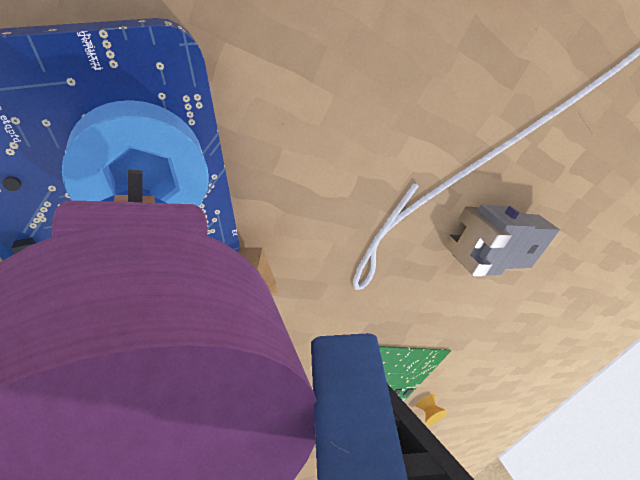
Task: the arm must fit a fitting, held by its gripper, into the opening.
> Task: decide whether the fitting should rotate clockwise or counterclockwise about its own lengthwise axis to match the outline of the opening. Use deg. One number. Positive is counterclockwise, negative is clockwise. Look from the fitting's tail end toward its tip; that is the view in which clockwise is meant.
+17
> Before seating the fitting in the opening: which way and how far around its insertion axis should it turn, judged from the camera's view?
counterclockwise 17°
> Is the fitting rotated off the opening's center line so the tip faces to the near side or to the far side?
far side
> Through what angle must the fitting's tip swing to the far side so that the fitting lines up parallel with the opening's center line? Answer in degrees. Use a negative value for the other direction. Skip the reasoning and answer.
-4
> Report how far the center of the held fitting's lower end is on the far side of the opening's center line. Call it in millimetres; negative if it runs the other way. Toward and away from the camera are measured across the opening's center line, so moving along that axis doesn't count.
+3
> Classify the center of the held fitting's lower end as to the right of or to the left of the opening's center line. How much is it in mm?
left, 2 mm
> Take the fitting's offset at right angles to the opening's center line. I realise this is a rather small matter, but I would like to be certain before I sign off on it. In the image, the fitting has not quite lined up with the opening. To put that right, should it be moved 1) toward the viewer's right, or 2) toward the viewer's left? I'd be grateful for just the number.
1
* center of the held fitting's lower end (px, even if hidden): (134, 212)
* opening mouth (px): (141, 180)
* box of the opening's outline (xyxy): [103, 150, 175, 207]
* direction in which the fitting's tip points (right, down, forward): [-0.39, -0.53, 0.75]
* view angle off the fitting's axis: 29 degrees
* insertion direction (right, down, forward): [-0.38, -0.59, 0.71]
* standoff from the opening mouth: 11 mm
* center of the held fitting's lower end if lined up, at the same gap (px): (142, 202)
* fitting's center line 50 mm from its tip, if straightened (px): (139, 381)
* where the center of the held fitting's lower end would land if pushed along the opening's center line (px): (133, 190)
